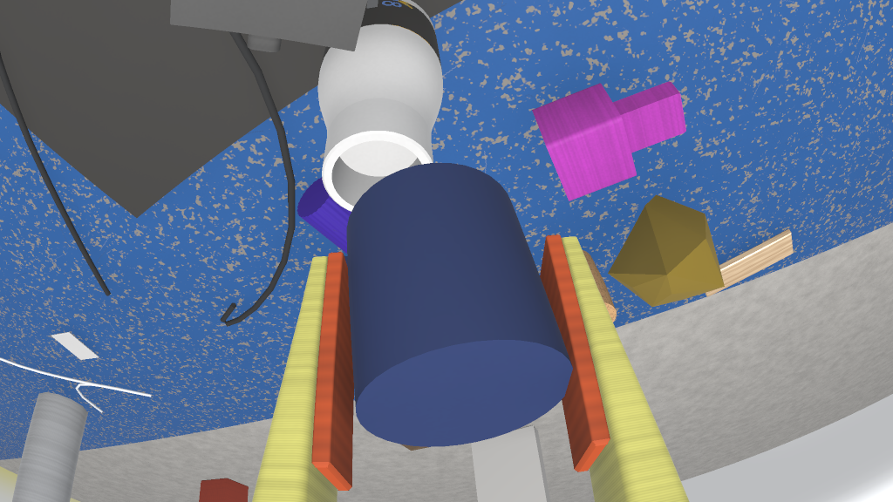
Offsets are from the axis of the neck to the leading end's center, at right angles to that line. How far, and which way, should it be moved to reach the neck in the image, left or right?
9.3 mm left

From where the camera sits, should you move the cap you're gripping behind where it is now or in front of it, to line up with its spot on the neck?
Behind

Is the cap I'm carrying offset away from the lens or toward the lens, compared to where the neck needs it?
It's offset toward the lens.

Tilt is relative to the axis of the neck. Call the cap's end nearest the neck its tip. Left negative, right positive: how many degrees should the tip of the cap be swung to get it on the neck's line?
4°

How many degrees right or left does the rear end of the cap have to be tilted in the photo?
4° left.

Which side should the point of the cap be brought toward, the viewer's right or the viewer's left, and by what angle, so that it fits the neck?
The viewer's right, 4°

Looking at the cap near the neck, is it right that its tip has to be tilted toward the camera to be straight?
Yes
